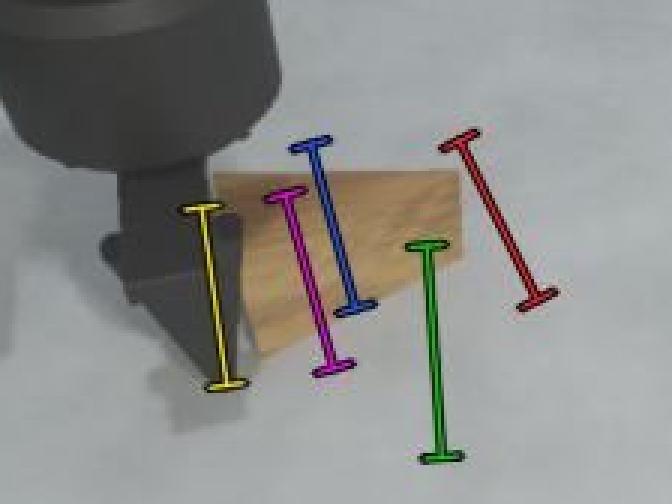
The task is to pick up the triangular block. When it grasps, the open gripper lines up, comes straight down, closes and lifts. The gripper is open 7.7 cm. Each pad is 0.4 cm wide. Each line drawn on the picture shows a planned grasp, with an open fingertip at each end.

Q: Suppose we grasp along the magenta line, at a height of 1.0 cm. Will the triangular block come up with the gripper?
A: Yes.
